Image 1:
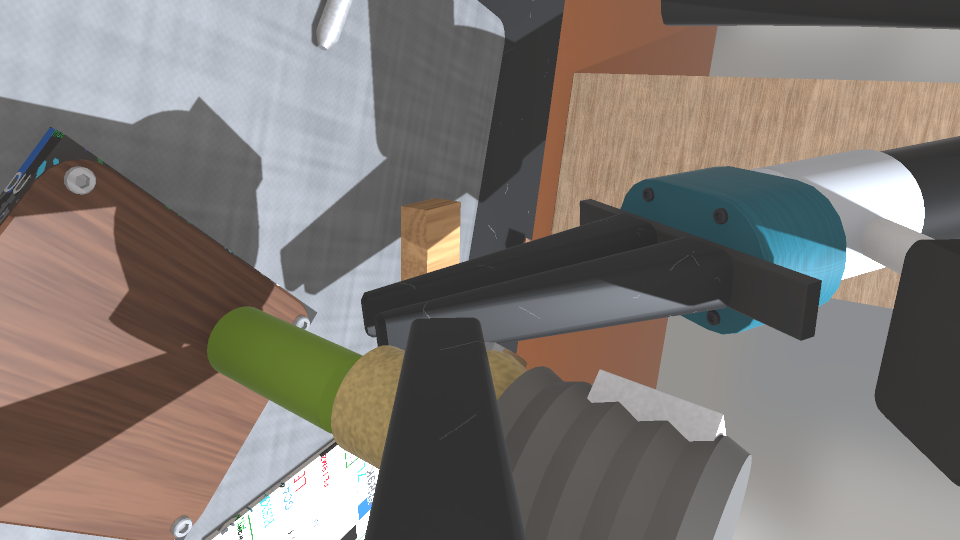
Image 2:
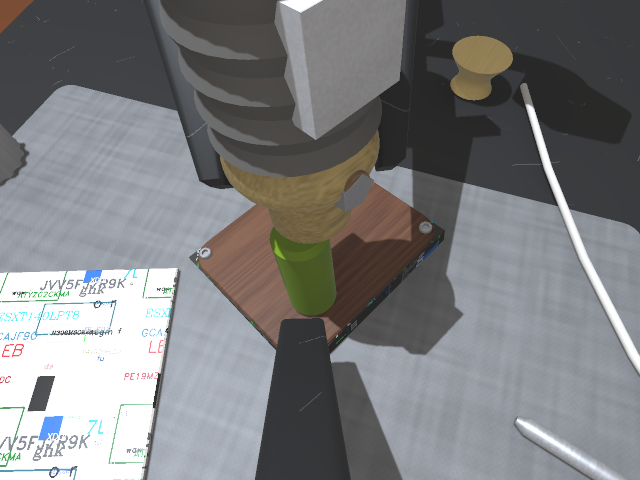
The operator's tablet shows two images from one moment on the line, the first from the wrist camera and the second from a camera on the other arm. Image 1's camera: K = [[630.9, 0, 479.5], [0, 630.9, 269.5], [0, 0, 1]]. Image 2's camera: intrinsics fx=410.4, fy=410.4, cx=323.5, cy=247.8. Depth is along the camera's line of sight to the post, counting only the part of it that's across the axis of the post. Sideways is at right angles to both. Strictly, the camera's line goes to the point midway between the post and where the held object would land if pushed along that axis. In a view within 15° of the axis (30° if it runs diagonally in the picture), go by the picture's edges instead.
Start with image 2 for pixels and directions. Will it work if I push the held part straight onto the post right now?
No. Move the held part 4.9 mm left and 1.7 mm toward the camera. Then slide it straight on.
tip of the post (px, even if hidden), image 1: (356, 398)
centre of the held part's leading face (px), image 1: (371, 397)
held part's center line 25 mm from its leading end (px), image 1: (468, 444)
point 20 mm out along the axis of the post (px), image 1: (426, 433)
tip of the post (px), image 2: (298, 232)
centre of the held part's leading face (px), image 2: (310, 210)
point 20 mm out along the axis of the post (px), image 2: (288, 187)
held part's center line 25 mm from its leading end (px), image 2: (299, 145)
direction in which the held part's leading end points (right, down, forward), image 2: [0.08, 0.54, 0.84]
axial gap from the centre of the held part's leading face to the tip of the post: 7.0 mm
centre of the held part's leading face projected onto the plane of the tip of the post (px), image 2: (313, 224)
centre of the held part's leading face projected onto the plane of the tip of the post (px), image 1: (347, 386)
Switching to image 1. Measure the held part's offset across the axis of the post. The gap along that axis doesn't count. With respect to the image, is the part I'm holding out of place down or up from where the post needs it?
up
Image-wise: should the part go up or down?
Down
